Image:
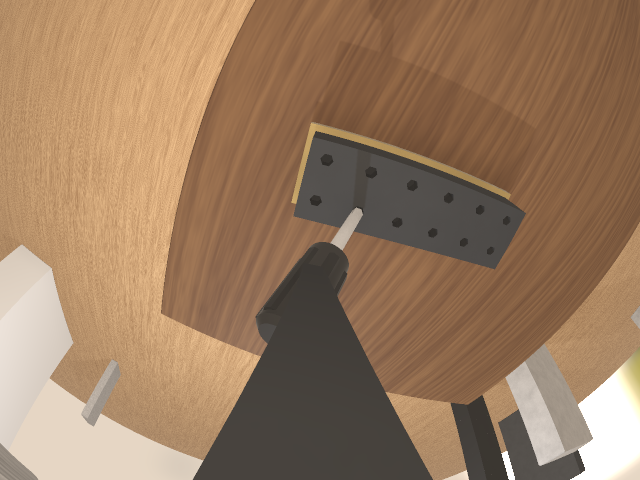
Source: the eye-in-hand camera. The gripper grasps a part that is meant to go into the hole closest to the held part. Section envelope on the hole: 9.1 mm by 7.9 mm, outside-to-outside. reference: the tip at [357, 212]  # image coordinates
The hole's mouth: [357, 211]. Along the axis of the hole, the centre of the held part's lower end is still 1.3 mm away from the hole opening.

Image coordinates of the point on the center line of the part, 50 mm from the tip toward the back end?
[334, 250]
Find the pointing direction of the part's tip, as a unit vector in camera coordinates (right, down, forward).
[0.38, -0.52, 0.76]
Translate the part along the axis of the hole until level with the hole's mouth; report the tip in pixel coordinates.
[357, 211]
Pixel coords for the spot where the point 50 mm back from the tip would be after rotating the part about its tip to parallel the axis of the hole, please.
[365, 248]
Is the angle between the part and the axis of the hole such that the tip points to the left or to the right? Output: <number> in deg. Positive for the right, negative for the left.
+21
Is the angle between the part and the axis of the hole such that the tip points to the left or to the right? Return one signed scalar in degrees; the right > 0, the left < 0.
+21
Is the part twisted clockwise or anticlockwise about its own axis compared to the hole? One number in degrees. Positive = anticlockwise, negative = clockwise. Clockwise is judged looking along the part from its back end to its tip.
+2
